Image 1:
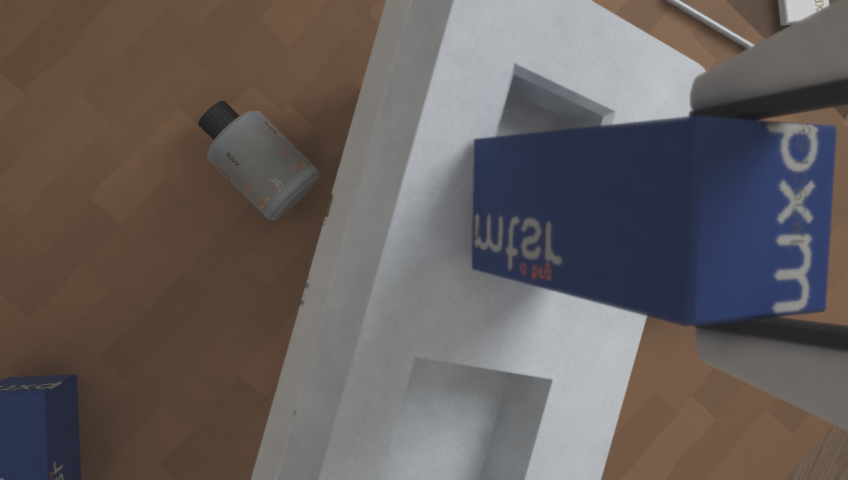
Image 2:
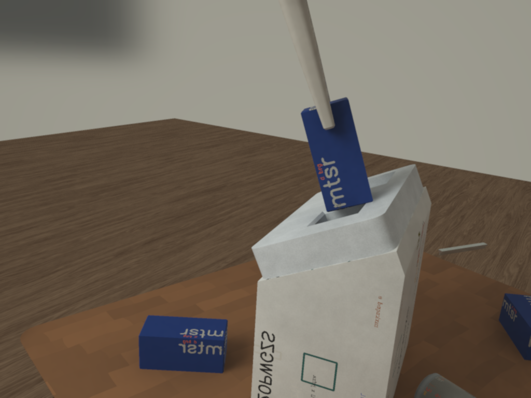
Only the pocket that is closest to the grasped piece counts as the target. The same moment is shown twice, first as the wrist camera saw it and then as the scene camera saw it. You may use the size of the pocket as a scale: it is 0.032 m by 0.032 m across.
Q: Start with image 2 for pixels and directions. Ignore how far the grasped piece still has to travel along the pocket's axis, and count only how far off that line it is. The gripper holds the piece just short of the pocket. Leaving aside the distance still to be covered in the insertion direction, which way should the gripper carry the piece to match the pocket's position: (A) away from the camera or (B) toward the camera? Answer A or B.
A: B
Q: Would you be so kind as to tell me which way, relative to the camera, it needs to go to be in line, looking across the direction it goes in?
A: Toward the camera
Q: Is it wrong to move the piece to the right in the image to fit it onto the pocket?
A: Yes
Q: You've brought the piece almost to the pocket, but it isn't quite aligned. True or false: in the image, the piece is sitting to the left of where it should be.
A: False
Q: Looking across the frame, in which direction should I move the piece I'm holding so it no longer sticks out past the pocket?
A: To the left.
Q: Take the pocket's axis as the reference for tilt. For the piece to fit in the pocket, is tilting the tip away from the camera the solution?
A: No
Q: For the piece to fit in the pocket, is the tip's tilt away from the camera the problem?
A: Yes
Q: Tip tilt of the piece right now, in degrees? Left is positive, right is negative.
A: +4.9°
